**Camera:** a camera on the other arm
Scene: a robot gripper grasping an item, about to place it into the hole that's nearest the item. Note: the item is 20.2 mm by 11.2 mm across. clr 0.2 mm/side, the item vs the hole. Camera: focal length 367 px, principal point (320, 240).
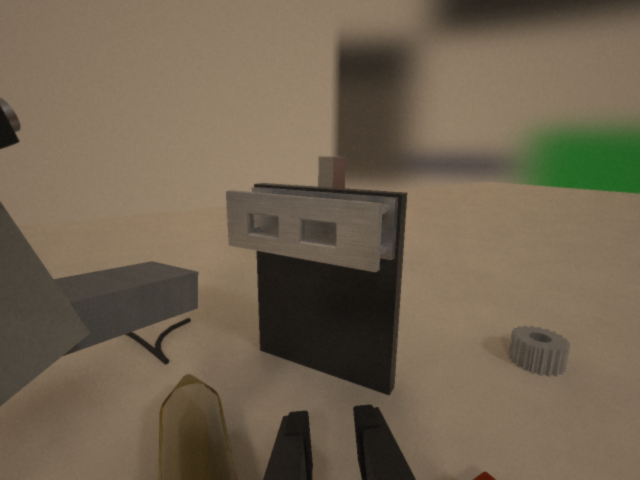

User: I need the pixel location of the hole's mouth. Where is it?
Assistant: (317, 233)

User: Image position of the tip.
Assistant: (174, 283)

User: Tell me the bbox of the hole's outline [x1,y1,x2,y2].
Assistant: [300, 220, 334, 246]

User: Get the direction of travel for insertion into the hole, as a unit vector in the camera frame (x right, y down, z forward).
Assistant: [0.50, -0.21, 0.84]

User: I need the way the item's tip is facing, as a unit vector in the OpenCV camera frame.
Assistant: [0.47, -0.11, 0.87]

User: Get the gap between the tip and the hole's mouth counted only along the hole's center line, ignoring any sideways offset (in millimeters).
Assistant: 89.6 mm

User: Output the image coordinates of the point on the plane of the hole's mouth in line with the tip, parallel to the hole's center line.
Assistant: (319, 230)

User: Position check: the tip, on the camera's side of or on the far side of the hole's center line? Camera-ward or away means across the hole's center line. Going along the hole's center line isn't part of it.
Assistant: Camera's side

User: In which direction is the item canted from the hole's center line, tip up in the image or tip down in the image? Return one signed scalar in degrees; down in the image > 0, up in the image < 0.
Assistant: 5

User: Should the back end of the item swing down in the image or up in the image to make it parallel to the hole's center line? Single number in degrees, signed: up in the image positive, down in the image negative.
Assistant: -5

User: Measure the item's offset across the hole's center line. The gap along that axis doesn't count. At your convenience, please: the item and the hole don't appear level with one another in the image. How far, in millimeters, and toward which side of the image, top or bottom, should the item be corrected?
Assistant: Toward the bottom, 1.0 mm

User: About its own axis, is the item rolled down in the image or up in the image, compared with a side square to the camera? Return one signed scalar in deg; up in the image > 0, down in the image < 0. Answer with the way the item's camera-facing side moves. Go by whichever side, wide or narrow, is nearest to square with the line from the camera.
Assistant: -20
